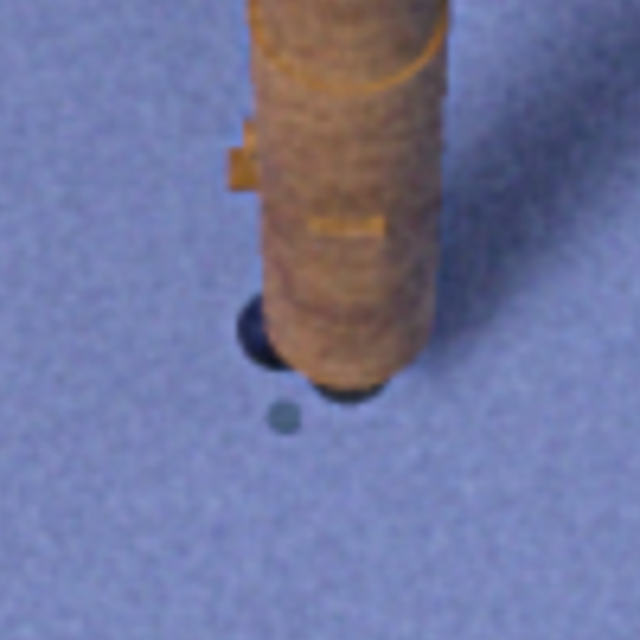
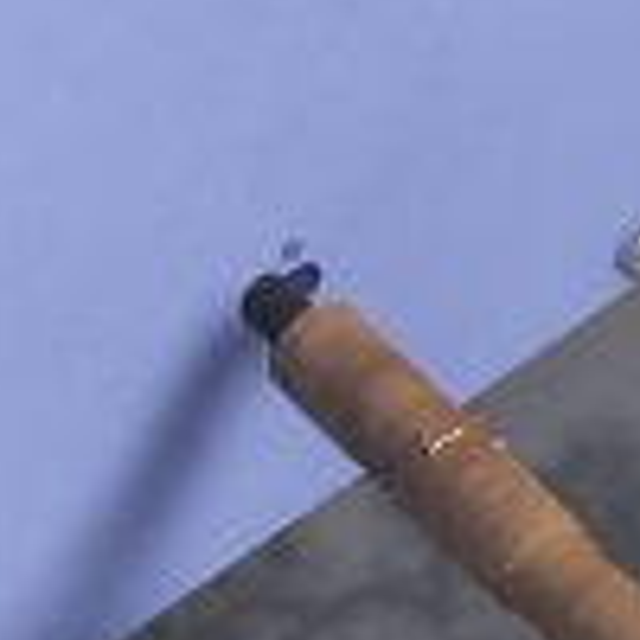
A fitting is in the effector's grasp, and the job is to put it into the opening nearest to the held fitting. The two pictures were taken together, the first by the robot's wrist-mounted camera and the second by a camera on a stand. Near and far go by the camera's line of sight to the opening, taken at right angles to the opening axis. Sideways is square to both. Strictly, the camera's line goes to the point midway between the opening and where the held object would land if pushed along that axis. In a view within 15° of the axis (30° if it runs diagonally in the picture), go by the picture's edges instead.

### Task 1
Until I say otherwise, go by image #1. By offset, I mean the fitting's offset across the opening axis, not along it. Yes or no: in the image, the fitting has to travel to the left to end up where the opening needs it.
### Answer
Yes
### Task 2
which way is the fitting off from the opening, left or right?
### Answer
right
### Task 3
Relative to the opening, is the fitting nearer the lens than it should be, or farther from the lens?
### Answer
Nearer
